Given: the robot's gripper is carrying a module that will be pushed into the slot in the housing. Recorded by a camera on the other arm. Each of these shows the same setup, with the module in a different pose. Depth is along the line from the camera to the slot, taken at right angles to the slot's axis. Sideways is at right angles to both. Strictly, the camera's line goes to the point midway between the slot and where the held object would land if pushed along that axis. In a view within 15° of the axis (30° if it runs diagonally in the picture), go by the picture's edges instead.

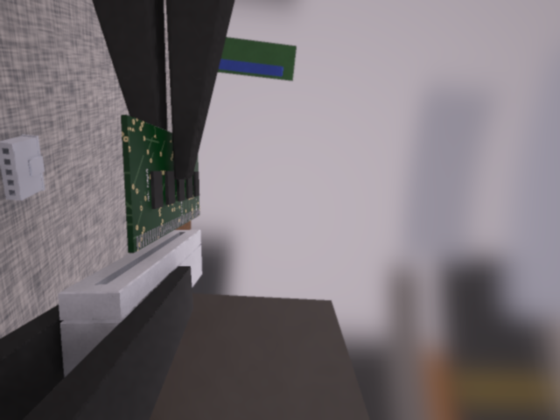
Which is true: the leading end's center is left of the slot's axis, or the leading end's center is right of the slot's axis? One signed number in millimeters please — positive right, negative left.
7.6

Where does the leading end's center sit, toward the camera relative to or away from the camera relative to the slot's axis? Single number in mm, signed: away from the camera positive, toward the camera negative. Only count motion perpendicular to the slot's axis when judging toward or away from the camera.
-2.8
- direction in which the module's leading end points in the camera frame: [0.00, 0.99, 0.11]

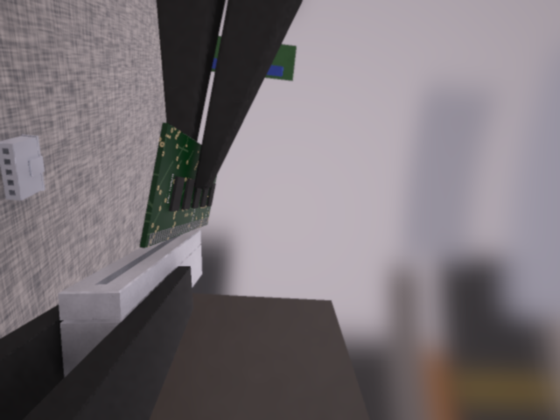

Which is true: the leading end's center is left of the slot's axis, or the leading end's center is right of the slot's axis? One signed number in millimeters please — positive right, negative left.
10.8

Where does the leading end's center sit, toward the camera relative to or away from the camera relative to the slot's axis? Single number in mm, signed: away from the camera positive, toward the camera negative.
3.1
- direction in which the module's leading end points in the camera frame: [-0.20, 0.98, 0.04]

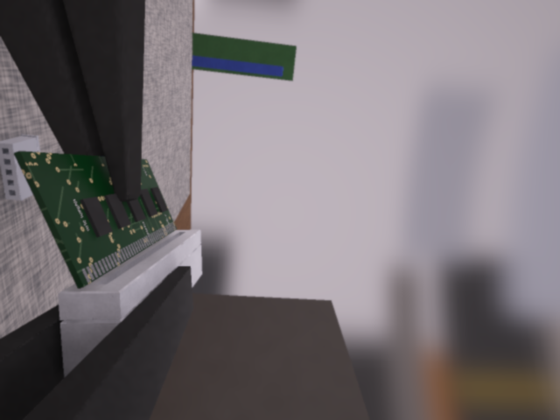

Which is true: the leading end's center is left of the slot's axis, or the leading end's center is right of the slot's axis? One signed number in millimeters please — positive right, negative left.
-3.8

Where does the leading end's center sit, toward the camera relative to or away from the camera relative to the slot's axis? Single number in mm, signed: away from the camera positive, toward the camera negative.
-5.6
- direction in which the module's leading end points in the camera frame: [0.35, 0.93, 0.13]

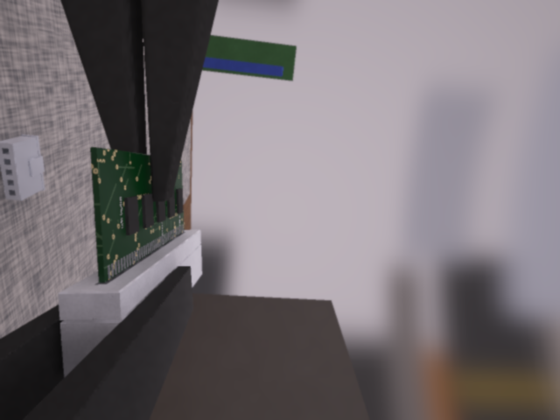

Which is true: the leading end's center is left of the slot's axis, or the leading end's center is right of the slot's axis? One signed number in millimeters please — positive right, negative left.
0.0

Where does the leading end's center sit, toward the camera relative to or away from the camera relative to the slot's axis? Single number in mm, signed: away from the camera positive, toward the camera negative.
0.0
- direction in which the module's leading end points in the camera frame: [0.00, 0.99, 0.11]

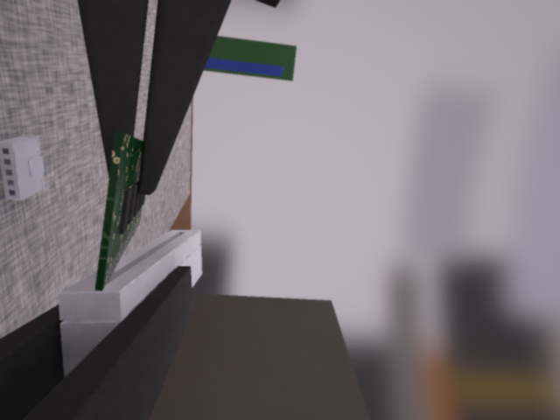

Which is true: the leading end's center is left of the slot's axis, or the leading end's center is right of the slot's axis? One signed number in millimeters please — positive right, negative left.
-9.6

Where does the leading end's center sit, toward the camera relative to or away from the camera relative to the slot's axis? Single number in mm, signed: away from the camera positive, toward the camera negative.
-13.8
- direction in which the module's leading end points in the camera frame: [-0.18, 0.98, 0.10]
